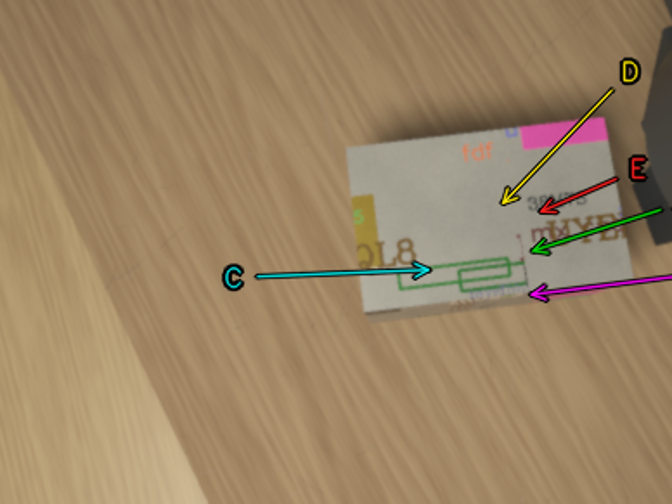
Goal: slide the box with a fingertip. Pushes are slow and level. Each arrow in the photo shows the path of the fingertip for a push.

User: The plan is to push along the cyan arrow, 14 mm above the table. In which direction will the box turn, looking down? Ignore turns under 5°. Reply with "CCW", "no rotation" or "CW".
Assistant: CCW

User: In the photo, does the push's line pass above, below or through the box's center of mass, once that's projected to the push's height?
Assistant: Below it

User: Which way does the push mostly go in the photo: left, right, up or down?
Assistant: right

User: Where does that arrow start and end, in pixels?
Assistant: From (257, 276) to (428, 269)
